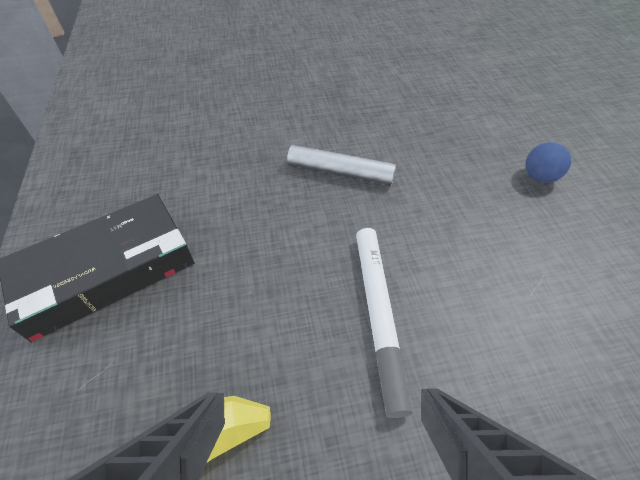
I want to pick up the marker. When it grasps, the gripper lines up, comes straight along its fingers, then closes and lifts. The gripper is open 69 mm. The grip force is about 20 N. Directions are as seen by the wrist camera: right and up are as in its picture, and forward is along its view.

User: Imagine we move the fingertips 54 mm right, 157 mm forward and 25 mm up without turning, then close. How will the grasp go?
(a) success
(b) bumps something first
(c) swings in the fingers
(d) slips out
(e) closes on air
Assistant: a

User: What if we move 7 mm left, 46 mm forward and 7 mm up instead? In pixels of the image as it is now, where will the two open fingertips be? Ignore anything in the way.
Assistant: [232, 352] and [380, 349]

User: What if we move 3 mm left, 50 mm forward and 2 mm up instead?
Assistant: [243, 360] and [389, 358]

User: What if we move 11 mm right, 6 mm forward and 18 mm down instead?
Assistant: [259, 449] and [447, 446]
